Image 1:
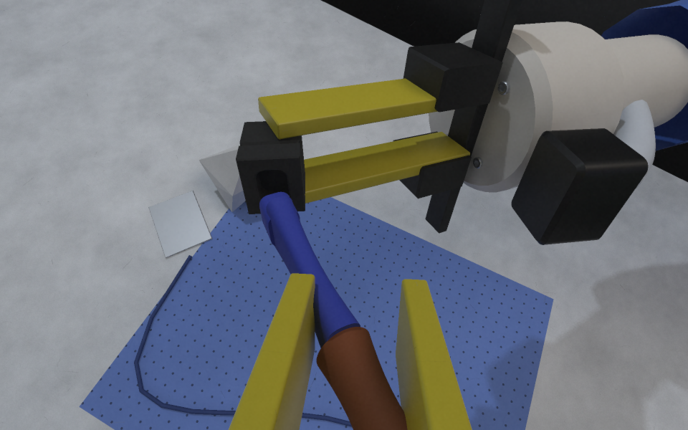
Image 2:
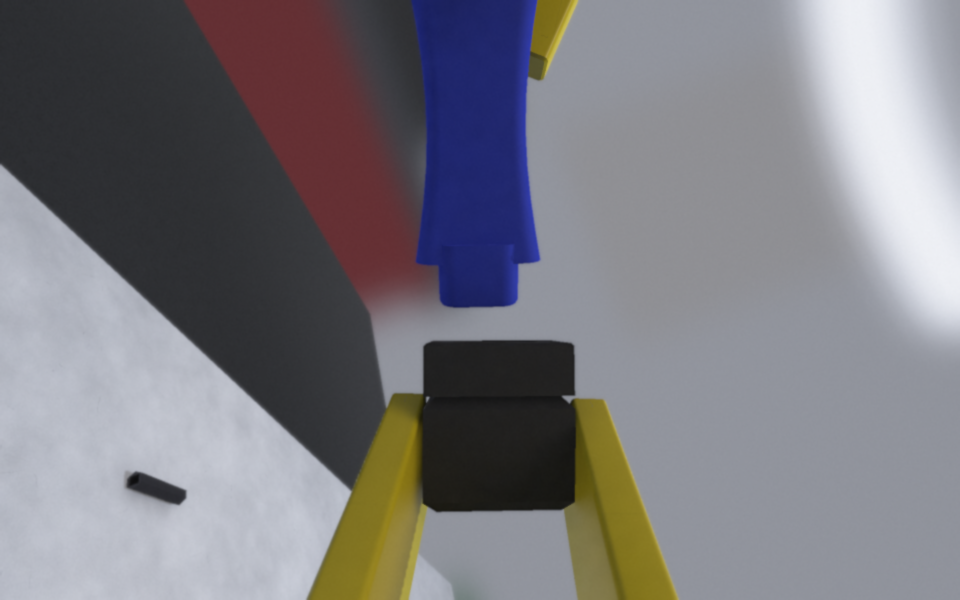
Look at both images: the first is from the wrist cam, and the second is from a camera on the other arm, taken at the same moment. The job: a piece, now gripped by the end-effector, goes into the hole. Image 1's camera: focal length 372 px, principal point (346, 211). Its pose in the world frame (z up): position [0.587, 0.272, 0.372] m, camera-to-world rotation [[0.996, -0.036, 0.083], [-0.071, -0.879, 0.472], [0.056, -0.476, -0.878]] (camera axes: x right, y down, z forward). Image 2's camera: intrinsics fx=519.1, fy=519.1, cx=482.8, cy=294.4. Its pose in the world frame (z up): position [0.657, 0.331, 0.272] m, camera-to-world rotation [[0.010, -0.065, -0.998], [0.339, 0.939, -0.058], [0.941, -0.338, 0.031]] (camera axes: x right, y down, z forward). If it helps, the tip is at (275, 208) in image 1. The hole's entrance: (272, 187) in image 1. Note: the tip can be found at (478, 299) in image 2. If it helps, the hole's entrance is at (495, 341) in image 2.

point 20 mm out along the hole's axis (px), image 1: (268, 234)
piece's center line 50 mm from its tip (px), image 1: (346, 354)
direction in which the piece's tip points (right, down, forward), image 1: [-0.43, -0.62, 0.66]
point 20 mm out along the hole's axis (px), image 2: (494, 217)
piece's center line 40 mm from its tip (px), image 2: (474, 20)
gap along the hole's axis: 6.7 mm
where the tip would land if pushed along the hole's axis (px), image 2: (478, 341)
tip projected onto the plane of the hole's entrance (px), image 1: (276, 194)

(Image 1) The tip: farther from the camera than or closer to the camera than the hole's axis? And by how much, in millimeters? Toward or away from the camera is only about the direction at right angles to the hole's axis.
farther, 2.5 mm

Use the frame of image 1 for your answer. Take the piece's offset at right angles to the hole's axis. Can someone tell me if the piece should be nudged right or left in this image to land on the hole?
It should be nudged left.

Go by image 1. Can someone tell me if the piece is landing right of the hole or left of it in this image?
It's landing right of it.

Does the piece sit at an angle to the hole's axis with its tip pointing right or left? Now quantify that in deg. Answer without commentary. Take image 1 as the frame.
left, 20 degrees

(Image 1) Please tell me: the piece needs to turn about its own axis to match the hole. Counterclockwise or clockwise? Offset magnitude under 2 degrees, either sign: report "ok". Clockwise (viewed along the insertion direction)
ok

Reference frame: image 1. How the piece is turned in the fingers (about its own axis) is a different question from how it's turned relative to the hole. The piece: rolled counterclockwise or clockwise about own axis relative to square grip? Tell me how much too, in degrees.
0 degrees
